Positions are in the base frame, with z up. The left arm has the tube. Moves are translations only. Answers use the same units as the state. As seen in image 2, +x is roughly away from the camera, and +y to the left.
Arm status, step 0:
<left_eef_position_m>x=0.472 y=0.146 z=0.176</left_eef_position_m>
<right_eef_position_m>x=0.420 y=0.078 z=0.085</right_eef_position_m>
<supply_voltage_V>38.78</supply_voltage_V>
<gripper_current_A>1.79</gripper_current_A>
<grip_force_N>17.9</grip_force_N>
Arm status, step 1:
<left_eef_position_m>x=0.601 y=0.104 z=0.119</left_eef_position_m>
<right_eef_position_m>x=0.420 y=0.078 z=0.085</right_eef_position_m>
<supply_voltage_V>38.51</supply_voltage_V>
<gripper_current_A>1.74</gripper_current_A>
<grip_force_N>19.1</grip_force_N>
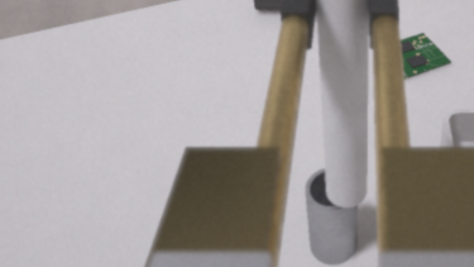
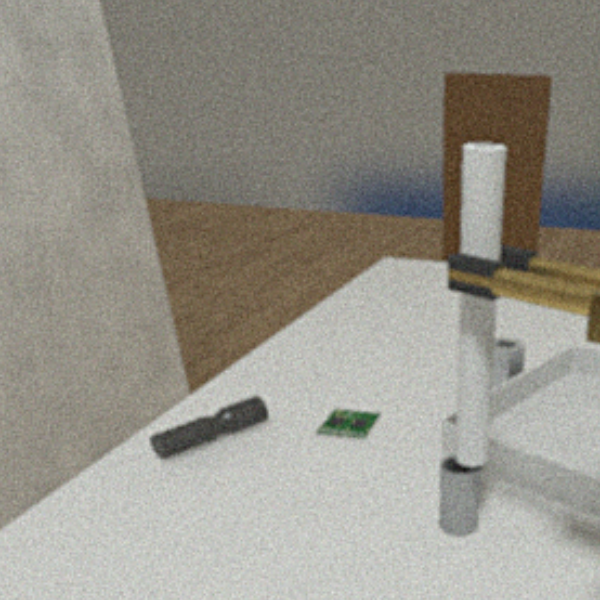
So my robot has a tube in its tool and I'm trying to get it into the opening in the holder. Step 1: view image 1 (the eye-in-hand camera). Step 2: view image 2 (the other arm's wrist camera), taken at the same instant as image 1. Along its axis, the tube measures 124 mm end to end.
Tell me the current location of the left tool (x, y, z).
x=0.601 y=0.104 z=0.119

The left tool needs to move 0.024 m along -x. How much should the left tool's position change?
x=-0.024 y=0.000 z=0.000

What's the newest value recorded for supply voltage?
38.51 V
